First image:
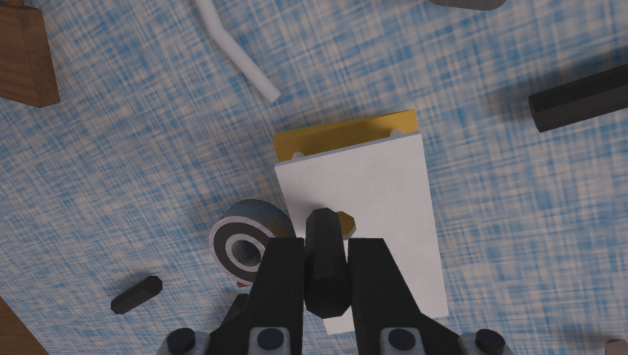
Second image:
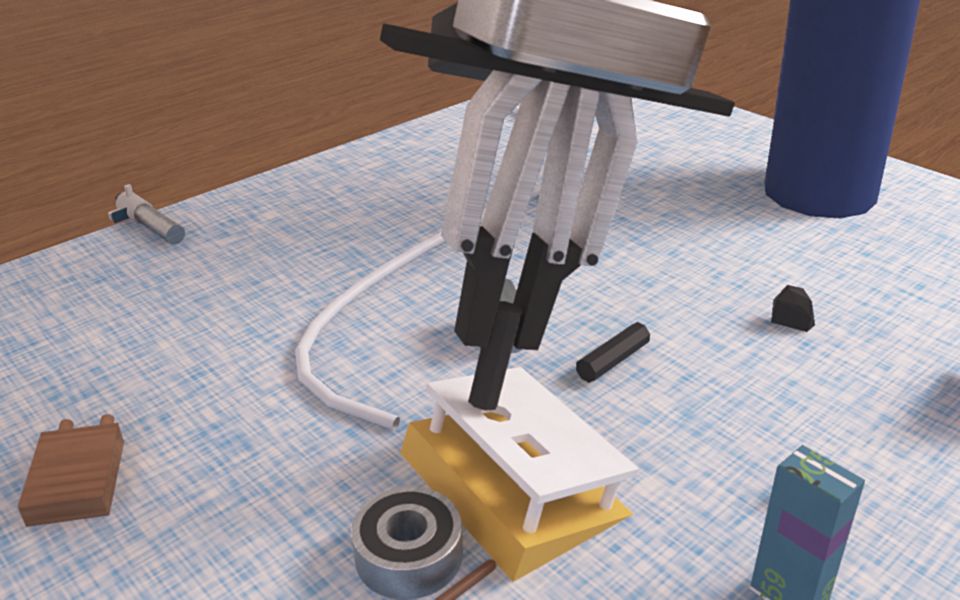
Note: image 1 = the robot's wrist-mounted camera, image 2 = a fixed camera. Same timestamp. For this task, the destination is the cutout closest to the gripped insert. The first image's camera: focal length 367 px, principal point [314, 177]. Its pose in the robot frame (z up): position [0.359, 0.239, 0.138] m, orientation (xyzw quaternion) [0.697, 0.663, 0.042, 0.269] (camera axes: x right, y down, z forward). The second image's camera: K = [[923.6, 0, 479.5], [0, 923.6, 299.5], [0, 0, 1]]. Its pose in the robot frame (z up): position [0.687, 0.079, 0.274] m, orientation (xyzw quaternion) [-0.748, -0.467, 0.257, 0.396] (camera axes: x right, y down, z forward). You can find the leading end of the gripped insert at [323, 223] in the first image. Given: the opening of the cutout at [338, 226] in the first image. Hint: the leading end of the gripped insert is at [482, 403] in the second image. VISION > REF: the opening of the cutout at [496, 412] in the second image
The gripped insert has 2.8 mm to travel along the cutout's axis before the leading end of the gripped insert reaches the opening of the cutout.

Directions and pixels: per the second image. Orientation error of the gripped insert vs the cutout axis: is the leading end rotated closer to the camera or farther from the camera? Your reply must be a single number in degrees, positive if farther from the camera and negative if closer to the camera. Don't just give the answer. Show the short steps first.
If it were straight, the gripped insert would be seen about 59° from end-on
It's seen about 65° from end-on
Its tail end leans 65 - 59 = 6° farther from the camera, so its leading end points closer to the camera
Final answer: -6

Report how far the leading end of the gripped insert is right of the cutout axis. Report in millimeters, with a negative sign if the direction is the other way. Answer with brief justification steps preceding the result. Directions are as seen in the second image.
Leading end at [482, 403], cutout at [496, 412]
Gap along the axis ≈ 2.8 mm
Pushed straight in, it lands at [481, 409]
Its miss has a component of 15.3 px left
Scale that way ≈ 2.48 px/mm
Offset = 15.3 / 2.48 = 6.2 mm
Final answer: -6.2

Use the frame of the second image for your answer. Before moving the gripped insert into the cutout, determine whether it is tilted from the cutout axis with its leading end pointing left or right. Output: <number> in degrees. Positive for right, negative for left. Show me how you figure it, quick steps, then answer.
Leading end at [482, 403]
30 mm back along its center line: [499, 335]
If it were straight, that would be at [499, 338]
The difference has a component of 0.1 px right
At about 2.56 px/mm, that's 0.1 / 2.56 = 0.0 mm
Its tail end leans asin(0.0 / 30) = 0° that way
Final answer: 0

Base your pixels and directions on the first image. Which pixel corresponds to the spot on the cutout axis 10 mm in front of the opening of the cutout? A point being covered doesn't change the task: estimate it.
[339, 241]

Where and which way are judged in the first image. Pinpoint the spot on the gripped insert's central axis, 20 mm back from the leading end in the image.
[325, 251]

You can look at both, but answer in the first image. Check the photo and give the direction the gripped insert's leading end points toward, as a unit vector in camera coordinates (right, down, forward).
[0.00, -0.31, 0.95]

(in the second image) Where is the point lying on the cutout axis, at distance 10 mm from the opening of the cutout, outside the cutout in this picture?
[501, 392]

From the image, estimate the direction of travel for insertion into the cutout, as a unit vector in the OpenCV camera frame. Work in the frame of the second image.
[-0.21, 0.89, 0.41]

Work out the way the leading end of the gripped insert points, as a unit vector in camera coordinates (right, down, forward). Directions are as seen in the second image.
[-0.22, 0.92, 0.33]

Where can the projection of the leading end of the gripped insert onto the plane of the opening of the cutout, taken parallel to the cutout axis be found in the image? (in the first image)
[323, 219]

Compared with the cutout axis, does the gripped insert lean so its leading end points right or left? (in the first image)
left
